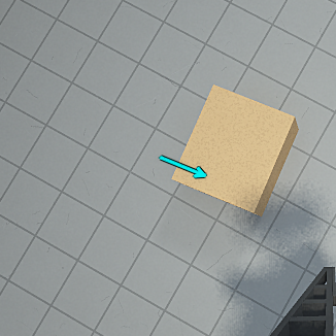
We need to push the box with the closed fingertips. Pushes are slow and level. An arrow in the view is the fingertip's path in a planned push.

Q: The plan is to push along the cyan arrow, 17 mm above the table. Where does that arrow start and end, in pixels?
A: From (161, 157) to (204, 175)

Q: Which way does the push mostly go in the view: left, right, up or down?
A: right

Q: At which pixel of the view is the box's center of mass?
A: (238, 153)

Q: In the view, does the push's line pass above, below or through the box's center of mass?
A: Below it

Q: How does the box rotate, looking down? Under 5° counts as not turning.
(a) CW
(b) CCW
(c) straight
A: b
